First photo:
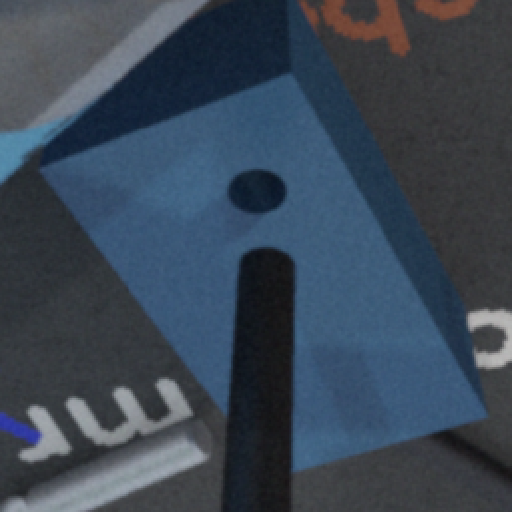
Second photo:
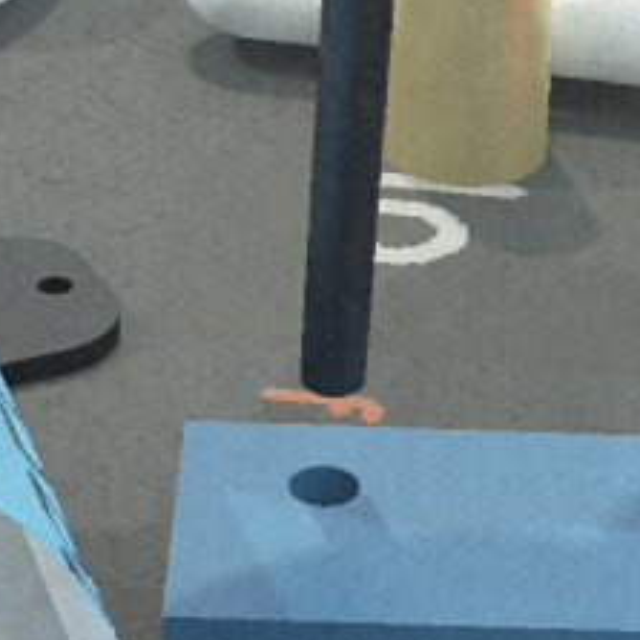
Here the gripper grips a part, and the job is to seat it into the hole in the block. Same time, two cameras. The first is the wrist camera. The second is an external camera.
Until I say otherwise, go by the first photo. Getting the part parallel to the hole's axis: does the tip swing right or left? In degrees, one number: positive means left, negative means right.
2.7
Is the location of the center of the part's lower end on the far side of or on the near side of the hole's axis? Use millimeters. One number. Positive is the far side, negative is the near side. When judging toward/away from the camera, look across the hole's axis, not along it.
0.0
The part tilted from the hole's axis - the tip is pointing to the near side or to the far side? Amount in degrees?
3.0° to the near side
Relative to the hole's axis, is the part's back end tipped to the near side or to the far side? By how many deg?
3.0° to the far side
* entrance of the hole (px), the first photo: (257, 192)
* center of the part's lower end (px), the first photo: (267, 264)
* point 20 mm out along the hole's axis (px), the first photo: (258, 342)
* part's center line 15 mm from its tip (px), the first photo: (261, 397)
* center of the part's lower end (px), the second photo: (332, 381)
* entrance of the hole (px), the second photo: (324, 486)
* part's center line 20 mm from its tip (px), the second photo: (345, 180)
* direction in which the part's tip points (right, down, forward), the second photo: [-0.08, 0.79, 0.61]
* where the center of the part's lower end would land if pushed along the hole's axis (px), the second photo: (329, 481)
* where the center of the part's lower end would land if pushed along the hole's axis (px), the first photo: (265, 192)
